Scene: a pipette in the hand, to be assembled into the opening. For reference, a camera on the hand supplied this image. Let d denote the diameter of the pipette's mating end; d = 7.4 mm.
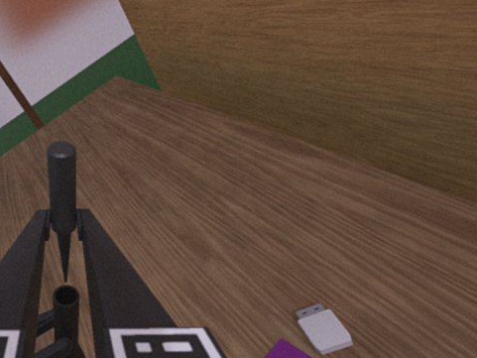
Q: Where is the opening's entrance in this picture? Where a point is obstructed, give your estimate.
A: (66, 295)

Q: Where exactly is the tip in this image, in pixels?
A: (65, 281)

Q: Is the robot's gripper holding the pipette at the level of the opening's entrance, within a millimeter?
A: Yes

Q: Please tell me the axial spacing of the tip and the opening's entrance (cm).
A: 0.02

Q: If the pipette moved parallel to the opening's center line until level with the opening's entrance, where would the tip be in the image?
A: (65, 281)

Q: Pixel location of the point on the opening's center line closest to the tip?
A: (66, 295)

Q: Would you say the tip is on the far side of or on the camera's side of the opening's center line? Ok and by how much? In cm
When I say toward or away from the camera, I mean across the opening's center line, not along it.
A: 0.87 cm to the far side

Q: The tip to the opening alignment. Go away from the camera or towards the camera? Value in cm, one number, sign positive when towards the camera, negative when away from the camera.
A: 0.87

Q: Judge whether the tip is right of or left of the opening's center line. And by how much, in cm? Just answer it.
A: 0.02 cm left

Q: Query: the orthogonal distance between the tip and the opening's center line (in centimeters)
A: 0.87
